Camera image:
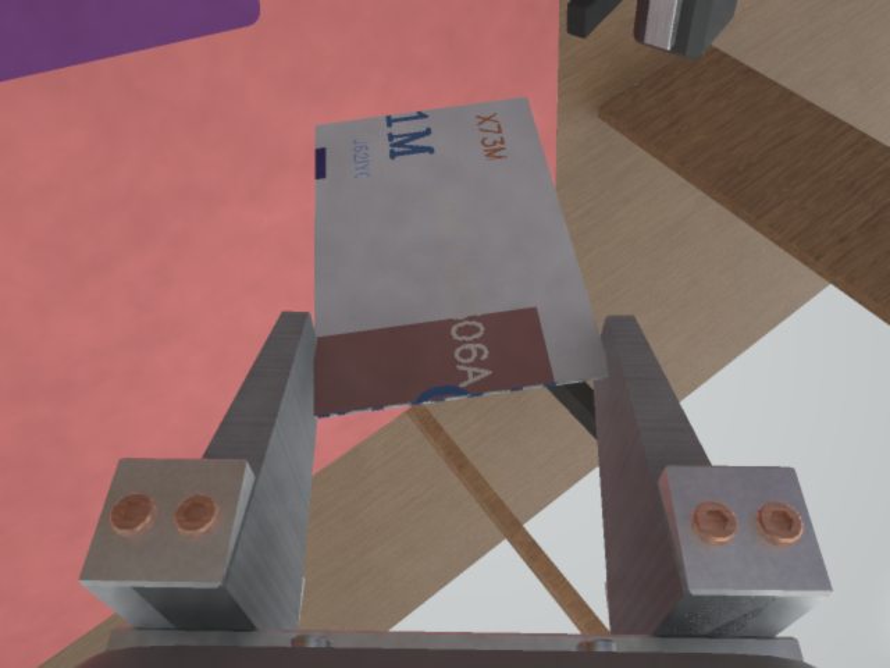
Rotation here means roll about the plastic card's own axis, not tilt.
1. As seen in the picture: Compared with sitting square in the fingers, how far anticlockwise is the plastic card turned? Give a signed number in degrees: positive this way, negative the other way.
5
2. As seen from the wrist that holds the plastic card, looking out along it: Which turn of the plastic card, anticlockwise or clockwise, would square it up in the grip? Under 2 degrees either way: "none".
Clockwise
